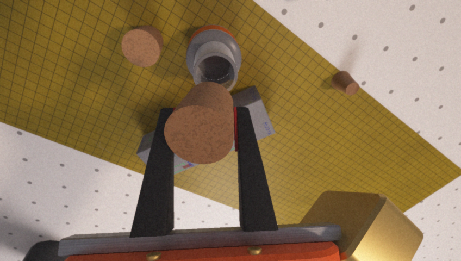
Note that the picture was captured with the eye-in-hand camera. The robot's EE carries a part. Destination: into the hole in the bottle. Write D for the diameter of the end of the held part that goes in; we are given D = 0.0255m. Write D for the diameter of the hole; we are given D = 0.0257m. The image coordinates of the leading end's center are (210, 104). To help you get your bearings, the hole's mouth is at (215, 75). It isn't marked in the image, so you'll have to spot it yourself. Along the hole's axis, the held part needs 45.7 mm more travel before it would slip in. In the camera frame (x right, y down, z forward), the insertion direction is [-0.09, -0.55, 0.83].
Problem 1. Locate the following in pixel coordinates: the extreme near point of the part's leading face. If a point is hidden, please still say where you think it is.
(208, 81)
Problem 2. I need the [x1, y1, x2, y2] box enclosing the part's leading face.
[187, 81, 233, 124]
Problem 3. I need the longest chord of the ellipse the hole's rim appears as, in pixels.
38
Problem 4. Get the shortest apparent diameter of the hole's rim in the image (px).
37
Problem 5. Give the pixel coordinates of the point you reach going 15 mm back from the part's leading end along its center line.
(205, 118)
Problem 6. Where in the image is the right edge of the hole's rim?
(234, 74)
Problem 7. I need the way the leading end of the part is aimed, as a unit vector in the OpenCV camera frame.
[0.07, -0.53, 0.85]
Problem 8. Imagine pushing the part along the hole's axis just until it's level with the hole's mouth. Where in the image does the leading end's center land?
(209, 72)
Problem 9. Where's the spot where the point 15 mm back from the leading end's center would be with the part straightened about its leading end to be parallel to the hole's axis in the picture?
(210, 119)
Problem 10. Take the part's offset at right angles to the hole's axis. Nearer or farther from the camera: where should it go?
farther
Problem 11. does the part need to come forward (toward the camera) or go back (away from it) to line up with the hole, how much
back, 1.9 mm
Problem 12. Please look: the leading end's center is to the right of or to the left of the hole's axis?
Left
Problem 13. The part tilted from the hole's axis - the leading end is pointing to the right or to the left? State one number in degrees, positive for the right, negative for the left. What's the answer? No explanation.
9
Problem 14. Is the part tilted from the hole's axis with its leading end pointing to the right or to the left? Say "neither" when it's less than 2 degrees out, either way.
Right
